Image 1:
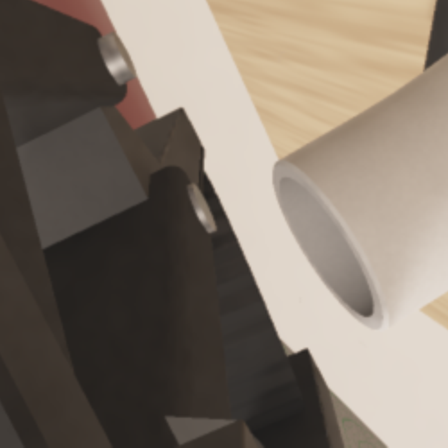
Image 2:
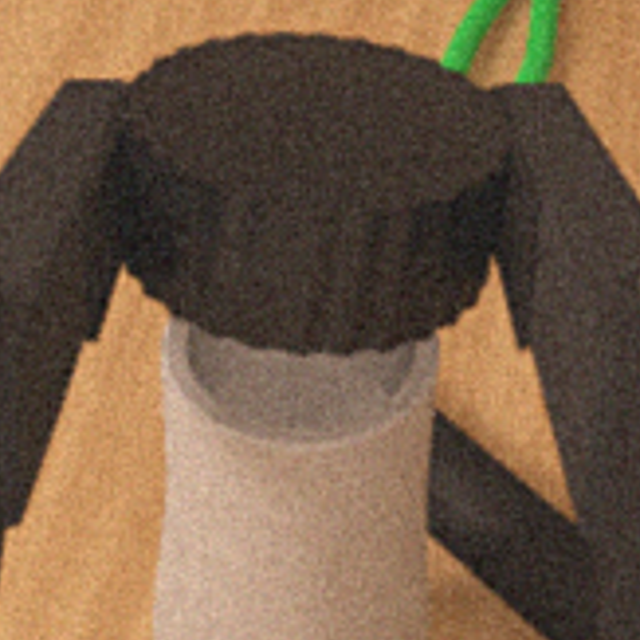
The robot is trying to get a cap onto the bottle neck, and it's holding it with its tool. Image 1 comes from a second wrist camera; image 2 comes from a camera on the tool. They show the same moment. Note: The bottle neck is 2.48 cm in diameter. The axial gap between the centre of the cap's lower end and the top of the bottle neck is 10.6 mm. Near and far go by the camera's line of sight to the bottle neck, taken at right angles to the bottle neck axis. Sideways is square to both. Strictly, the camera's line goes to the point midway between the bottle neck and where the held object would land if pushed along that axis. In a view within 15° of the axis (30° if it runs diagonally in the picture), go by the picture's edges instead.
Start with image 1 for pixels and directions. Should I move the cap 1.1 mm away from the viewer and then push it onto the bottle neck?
Not yet. That move goes the wrong way. Tilt the cap's rear end 8° toward the bottom of the picture and 8° toward the viewer, pivoting on its leading end. Shift the cap 1.1 mm toward the viewer. Then guide it straight on.
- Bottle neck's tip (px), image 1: (324, 246)
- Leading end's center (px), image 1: (252, 285)
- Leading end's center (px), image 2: (303, 246)
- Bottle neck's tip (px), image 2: (300, 342)
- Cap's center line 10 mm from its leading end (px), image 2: (317, 144)
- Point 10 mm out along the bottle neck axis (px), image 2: (303, 261)
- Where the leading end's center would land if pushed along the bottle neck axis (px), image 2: (301, 333)
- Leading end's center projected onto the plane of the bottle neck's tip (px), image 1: (320, 244)
